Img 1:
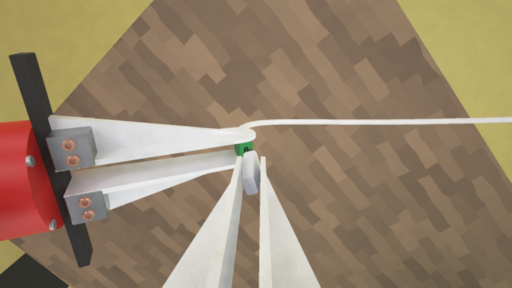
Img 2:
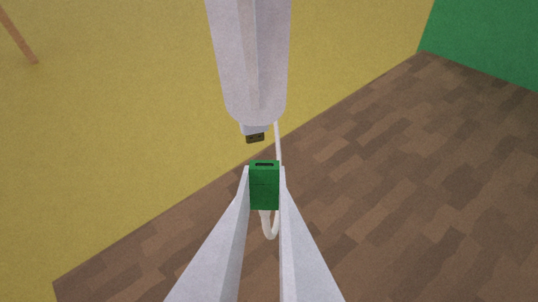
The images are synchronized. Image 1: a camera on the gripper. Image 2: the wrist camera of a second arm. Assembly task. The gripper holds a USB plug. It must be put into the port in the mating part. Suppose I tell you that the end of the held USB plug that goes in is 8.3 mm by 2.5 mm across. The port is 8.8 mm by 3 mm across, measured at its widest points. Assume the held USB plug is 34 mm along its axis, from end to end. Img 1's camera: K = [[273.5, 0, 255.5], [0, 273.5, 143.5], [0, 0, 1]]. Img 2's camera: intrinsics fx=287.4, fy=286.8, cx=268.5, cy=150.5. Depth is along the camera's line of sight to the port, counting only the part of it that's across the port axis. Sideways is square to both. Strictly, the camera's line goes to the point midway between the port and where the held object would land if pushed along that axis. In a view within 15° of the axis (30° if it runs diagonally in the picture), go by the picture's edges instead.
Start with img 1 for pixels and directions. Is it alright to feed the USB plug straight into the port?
Not yet. Tilt the USB plug's back end 13 degrees to the right and 7 degrees further from the camera, pivoting on its tip. Twist it 17 degrees clockwise, as seen from its back end. Shift the USB plug 3 mm to the left and 3 mm further from the camera. Then push it straight in.
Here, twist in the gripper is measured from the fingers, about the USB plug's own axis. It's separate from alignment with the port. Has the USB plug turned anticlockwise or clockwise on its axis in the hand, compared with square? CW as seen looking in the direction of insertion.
anticlockwise
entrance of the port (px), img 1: (246, 153)
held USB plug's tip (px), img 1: (252, 155)
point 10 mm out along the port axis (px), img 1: (249, 160)
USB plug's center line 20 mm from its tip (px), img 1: (251, 171)
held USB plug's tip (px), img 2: (255, 140)
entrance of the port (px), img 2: (264, 164)
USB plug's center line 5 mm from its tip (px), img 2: (254, 132)
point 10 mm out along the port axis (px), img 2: (264, 145)
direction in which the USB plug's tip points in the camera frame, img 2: [0.03, 0.72, 0.70]
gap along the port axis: 11 mm
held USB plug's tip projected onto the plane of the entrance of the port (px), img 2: (255, 162)
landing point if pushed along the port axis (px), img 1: (248, 147)
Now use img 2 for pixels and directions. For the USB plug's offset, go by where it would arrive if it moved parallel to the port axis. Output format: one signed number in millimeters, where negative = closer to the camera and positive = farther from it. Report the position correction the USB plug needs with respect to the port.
-2
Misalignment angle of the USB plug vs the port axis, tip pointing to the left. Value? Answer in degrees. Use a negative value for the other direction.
-2
